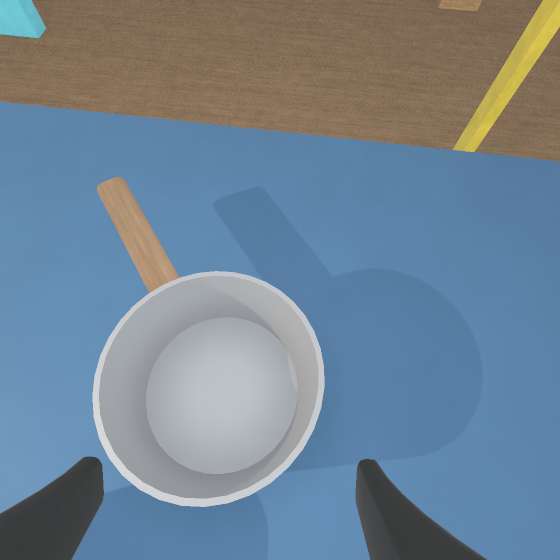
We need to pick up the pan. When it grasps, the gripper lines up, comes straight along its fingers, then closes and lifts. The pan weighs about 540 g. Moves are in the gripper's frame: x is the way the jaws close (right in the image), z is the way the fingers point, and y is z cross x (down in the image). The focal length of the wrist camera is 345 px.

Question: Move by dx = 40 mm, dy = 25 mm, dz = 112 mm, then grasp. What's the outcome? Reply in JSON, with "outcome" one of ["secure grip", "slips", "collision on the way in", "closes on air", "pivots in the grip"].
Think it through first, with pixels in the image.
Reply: Open fingertips: [265, 382] and [376, 383]
Their height above the table: 59 mm
Way in: clear.
The fingers overlap it by 7 mm from their tips.
Width at the pads: 4 mm
Once gripped, the pads press on it about 10° from head-on.
Weight: about 540 g
Center of mass: [214, 374]
That's more twist than the pads can resist.
Answer: {"outcome": "pivots in the grip"}
